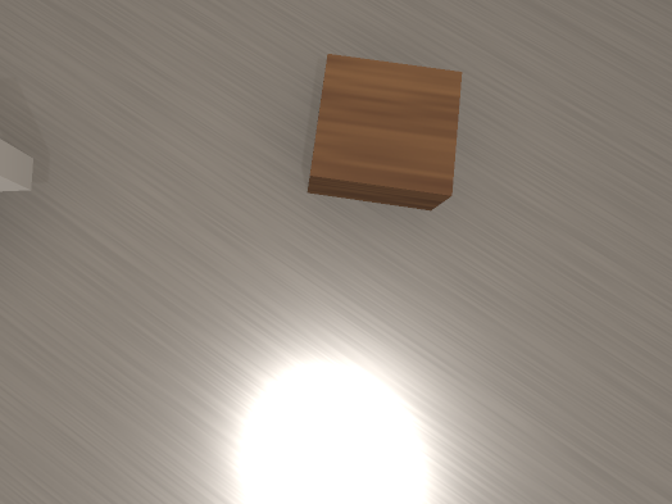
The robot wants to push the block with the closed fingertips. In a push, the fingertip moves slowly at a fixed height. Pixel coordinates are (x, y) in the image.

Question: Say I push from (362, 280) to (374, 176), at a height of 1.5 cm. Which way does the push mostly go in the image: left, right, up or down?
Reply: up

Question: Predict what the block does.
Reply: It slides along with almost no turn.
